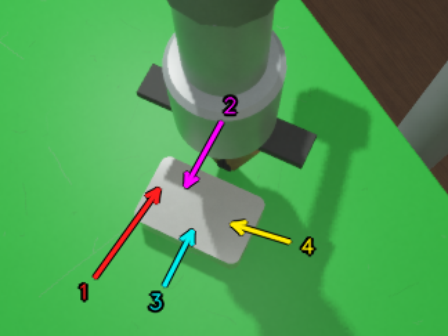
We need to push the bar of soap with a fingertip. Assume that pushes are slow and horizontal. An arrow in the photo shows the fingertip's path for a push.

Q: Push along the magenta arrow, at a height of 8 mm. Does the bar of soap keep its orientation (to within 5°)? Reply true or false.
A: false

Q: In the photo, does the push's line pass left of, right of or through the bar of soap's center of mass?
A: Left of it

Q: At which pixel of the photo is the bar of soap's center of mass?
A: (200, 213)

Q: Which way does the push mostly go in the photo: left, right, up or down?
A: down

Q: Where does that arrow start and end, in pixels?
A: From (221, 122) to (186, 185)
